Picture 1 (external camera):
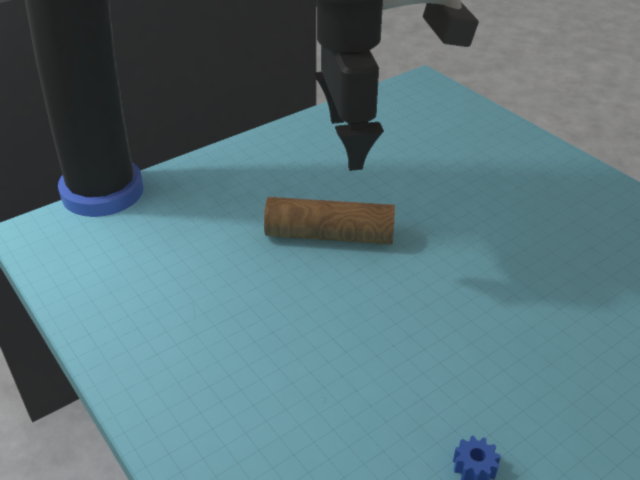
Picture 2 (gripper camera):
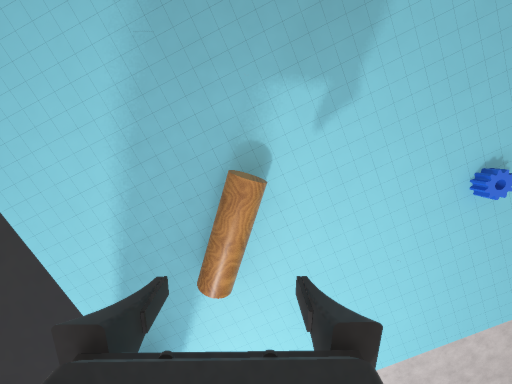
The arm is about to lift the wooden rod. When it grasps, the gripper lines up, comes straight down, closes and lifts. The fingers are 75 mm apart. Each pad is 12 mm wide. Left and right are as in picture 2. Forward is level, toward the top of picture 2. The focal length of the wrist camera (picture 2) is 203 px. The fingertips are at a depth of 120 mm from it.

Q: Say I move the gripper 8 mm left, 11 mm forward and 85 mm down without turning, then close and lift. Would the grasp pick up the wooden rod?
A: No

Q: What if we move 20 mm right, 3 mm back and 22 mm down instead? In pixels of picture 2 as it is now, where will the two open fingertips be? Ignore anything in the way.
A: (210, 267) and (317, 267)

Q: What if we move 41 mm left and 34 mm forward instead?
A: (87, 230) and (225, 231)

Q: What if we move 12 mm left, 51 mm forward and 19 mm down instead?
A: (153, 193) and (273, 194)

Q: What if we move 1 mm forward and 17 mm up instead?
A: (154, 305) and (303, 305)
